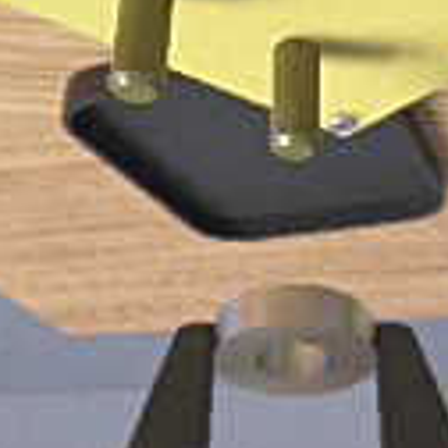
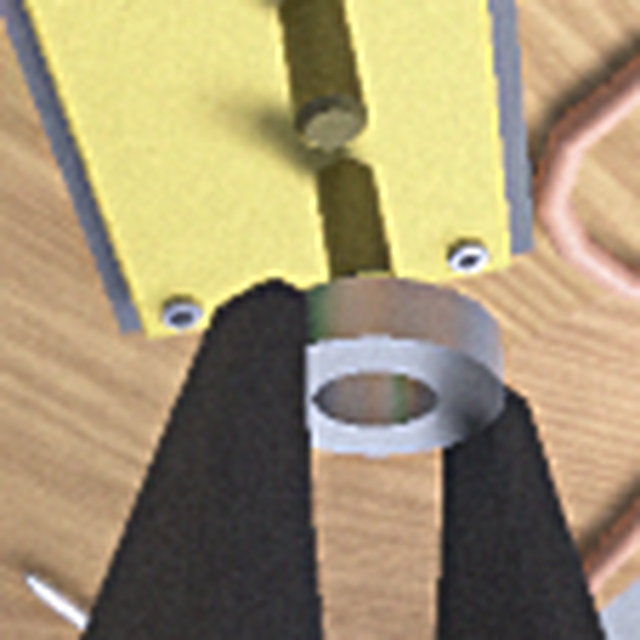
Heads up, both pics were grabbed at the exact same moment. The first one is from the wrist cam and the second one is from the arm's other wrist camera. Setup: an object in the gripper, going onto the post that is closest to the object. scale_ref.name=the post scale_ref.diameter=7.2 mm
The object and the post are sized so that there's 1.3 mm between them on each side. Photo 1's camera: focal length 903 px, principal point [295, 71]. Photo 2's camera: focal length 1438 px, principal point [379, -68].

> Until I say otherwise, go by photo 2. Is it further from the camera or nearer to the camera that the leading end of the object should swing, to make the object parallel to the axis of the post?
further
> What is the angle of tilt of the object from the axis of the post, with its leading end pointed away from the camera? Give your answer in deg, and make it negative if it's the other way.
-7.9
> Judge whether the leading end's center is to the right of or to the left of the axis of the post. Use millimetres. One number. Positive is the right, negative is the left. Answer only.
0.5
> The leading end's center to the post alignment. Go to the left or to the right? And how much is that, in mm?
0.5 mm left
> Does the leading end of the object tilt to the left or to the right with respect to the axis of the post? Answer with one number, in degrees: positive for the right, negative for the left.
9.5
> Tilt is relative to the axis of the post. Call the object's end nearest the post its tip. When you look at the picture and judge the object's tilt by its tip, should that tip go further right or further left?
The tip should go further left.
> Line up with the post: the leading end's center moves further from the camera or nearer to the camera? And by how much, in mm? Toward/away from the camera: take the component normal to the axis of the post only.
0.4 mm further
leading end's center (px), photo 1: [295, 322]
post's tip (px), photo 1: [295, 152]
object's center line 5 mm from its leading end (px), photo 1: [295, 360]
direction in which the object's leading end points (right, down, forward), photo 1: [0.00, -0.73, 0.68]
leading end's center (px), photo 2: [375, 337]
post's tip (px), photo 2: [333, 130]
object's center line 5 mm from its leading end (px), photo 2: [375, 396]
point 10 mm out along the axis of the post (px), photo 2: [347, 211]
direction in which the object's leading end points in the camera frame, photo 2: [0.00, -0.73, 0.68]
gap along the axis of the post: 23.9 mm
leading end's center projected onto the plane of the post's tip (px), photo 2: [337, 126]
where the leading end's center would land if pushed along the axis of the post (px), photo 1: [295, 153]
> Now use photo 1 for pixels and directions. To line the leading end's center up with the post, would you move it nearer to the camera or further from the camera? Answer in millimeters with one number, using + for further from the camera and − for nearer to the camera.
-0.6
